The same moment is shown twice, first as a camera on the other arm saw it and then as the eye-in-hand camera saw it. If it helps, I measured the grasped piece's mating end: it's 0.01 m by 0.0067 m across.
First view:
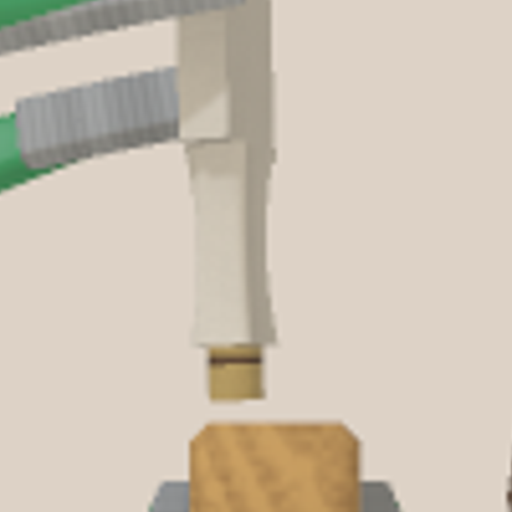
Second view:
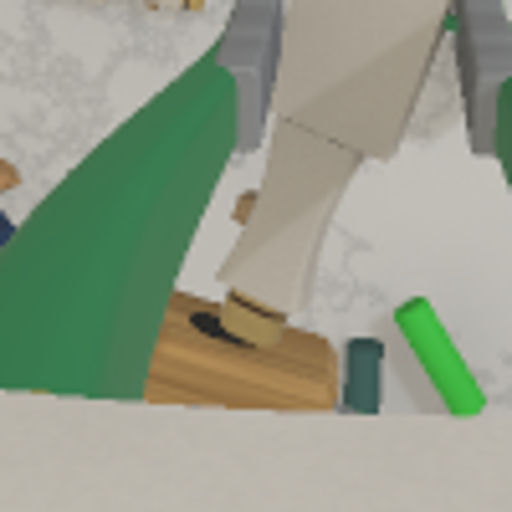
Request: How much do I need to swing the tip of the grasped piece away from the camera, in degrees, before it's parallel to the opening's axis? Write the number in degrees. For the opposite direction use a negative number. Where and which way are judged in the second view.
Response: -1
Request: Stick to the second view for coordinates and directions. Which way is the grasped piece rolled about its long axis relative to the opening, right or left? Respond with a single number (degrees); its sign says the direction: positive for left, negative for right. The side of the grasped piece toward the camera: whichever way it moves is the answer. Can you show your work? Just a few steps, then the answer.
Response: Across its tip, its midline runs from [221, 317] to [274, 344]
Matched to the opening, that would run from [219, 320] to [276, 340]
So it's rolled about 17° left
So: 17
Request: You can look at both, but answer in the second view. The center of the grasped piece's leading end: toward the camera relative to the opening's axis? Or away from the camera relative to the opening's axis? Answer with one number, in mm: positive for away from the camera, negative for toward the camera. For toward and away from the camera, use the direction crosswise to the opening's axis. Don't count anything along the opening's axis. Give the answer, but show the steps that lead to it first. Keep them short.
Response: The second view: tip at [247, 330], opening at [225, 329]
The first view: tip at [237, 400], opening at [271, 422]
Let g be the gap along the axis, d the offset away from the second view's camera, and s the offset to the right in the second view
s ≈ 3.4 mm
In the second view it looks 0.9 mm out along the axis: 0.91 g + 0.42 d = 0.9
In the first view it looks -4.7 mm across the axis (right is positive): 1.0 d - 0.05 s = -4.7
Solving: g = 3.1 mm, d = -4.5 mm
So: -4.5
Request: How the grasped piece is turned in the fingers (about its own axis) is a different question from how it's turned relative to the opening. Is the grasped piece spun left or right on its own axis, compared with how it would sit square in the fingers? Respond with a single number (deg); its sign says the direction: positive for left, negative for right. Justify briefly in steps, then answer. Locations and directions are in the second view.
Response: Across its tip, its midline runs from [221, 317] to [274, 344]
Square in the fingers, that would run from [219, 320] to [276, 340]
So it's rolled about 16° left
So: 16
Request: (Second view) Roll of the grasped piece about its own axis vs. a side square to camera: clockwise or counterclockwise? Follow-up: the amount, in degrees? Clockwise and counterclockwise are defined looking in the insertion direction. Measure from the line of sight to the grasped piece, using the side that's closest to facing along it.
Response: Unclear from this view: somewhere between 22° clockwise and 15° counterclockwise. I'd look again from closer, or from another side.
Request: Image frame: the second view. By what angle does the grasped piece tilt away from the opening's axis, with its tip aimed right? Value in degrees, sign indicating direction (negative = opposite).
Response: -2
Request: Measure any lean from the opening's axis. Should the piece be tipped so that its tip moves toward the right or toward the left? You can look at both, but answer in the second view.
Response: Its tip should move toward the right.
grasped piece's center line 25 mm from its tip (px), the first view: [231, 221]
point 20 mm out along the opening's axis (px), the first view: [270, 281]
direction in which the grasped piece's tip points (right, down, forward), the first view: [0.03, 0.99, 0.11]
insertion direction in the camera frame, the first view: [0.00, 1.00, 0.08]
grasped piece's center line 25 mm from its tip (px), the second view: [302, 188]
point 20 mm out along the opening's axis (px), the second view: [262, 217]
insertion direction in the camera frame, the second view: [-0.32, 0.94, 0.12]
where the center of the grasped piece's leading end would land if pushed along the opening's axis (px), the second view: [242, 347]
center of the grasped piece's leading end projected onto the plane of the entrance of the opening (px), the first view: [237, 422]
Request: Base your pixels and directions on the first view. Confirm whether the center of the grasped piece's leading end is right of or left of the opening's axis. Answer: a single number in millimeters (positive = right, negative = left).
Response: -4.7
